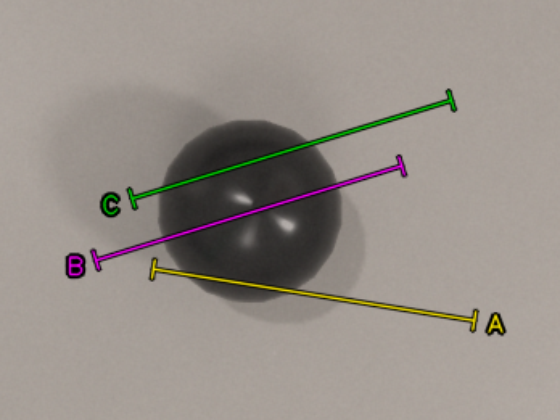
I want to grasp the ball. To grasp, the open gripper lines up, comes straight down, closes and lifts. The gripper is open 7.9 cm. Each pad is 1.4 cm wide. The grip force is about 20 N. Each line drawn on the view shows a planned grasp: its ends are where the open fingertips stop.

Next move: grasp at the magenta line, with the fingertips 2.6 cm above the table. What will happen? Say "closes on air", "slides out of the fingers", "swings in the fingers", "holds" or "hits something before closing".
holds
